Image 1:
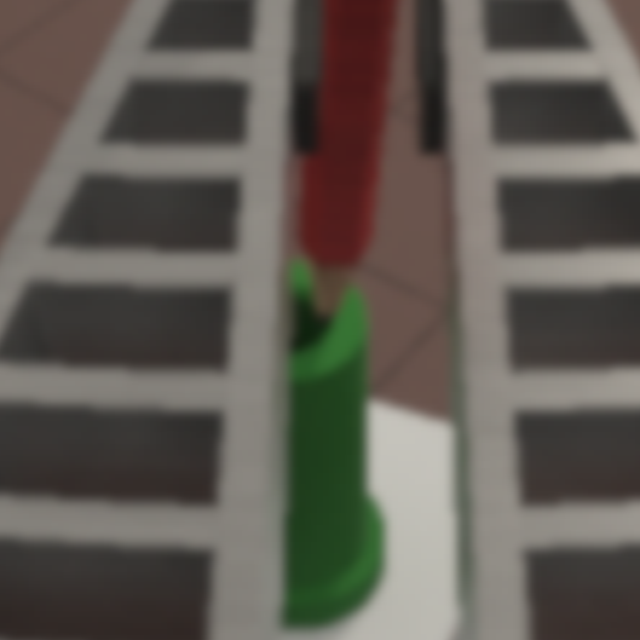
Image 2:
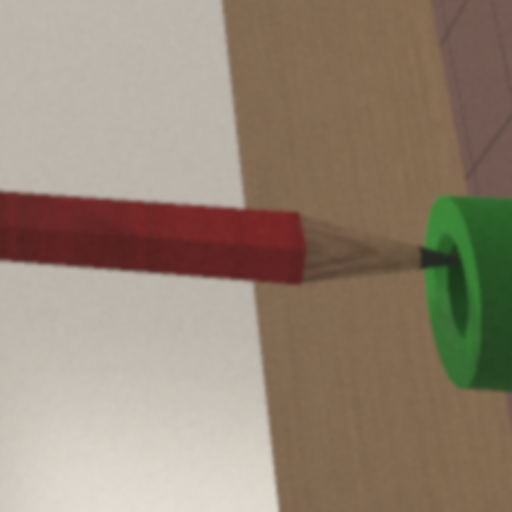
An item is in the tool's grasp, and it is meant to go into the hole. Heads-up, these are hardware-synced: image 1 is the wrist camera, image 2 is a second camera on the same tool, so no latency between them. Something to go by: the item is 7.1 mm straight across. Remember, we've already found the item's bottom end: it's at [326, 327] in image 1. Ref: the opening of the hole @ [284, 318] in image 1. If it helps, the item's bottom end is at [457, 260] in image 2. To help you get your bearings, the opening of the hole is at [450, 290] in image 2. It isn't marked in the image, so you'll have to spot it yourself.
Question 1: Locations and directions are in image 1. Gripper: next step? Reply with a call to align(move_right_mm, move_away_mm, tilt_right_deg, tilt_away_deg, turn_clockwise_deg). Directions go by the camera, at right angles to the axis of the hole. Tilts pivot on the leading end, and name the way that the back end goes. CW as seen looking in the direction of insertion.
align(-4.1, 1.5, -4, 4, 0)
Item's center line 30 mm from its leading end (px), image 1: [346, 112]
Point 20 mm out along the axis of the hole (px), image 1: [276, 173]
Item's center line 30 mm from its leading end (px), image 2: [88, 232]
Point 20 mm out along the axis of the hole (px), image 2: [202, 276]
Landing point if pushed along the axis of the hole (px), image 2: [460, 260]
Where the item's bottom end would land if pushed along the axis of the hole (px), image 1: [326, 328]
